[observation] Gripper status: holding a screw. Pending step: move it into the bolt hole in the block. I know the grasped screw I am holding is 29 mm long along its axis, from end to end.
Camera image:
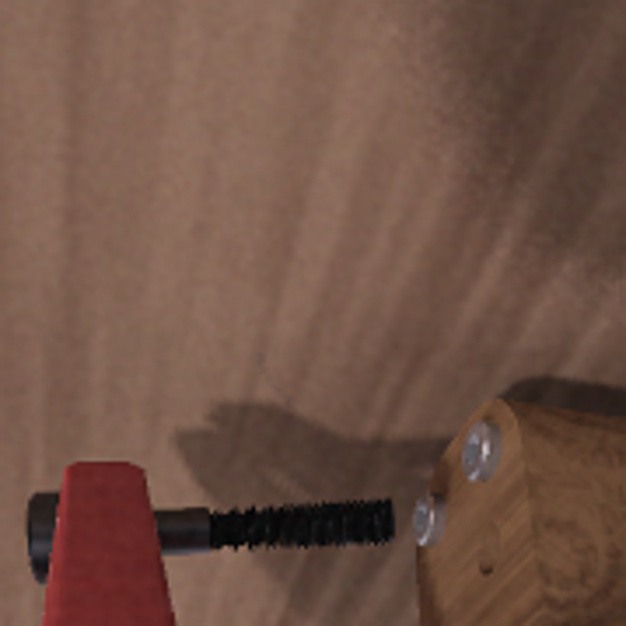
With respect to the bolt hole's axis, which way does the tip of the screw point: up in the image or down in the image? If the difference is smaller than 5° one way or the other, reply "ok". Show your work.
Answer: Tip at [391, 521]
20 mm back along its center line: [148, 533]
If it were straight, that would be at [151, 491]
The difference has a component of 42.6 px down in the image
At about 12.51 px/mm, that's 42.6 / 12.51 = 3.4 mm
Its rear end leans asin(3.4 / 20) = 10° that way, so its tip points up in the image
Answer: Up
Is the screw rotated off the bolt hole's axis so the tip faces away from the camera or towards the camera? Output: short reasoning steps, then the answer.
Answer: If it were straight, the screw would be seen about 71° from end-on
It's seen about 80° from end-on
Its rear end leans 80 - 71 = 9° away from the camera, so its tip points towards the camera
Answer: Towards
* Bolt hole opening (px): [489, 548]
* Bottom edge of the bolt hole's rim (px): [485, 575]
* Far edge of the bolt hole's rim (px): [478, 547]
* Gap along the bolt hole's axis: 8.3 mm
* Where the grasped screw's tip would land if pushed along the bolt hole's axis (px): [484, 533]
